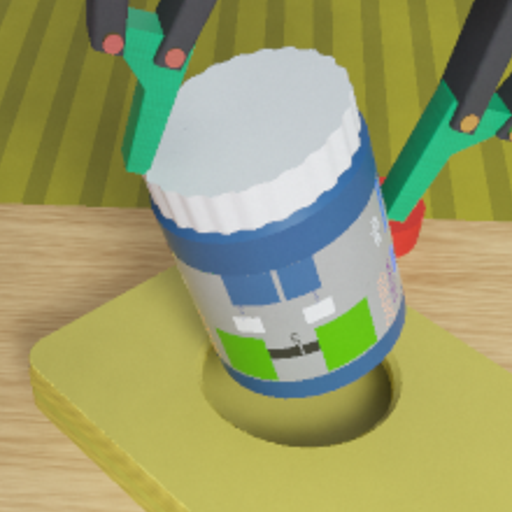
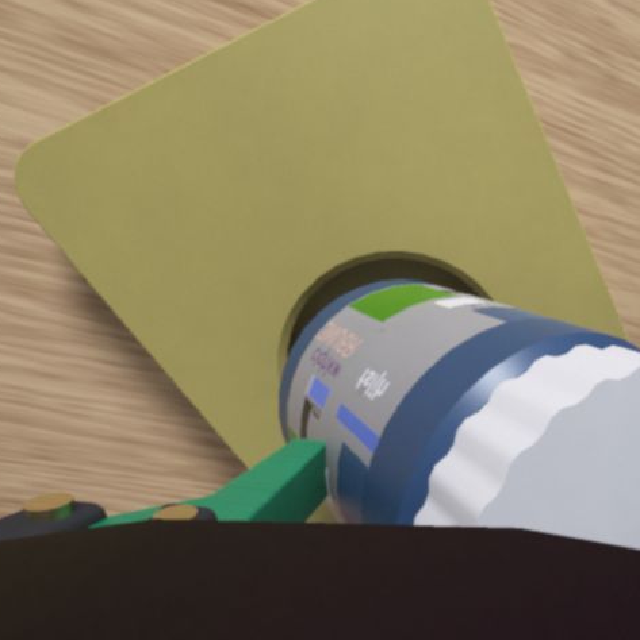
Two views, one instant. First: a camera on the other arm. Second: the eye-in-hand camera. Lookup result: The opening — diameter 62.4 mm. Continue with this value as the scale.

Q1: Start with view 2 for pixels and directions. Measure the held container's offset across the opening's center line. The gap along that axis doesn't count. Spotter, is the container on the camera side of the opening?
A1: No
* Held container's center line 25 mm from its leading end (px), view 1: (291, 271)
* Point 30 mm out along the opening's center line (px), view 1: (310, 300)

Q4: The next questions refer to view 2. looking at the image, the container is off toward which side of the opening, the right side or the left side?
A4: the left side

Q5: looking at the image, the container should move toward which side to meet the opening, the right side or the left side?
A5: the right side

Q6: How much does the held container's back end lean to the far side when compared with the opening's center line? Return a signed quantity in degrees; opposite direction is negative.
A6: 4

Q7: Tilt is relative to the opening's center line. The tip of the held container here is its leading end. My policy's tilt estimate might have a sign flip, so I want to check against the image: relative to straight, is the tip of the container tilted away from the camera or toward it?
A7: The tip is tilted toward the camera.
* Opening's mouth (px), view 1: (298, 370)
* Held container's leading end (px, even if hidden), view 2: (398, 394)

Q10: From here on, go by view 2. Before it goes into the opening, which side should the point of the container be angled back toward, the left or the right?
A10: It should be angled back toward the right.

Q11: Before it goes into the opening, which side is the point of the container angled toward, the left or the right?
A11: It's angled toward the left.
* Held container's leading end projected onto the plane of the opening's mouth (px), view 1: (302, 366)
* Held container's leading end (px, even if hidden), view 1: (309, 327)
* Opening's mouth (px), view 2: (402, 370)
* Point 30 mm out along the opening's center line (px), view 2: (409, 404)
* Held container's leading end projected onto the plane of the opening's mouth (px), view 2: (395, 376)

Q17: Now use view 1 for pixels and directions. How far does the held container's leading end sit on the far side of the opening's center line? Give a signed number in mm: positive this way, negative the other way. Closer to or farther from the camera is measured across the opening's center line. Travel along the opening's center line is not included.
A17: 2

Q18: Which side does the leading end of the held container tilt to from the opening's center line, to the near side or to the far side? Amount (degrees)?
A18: Far side, 8°
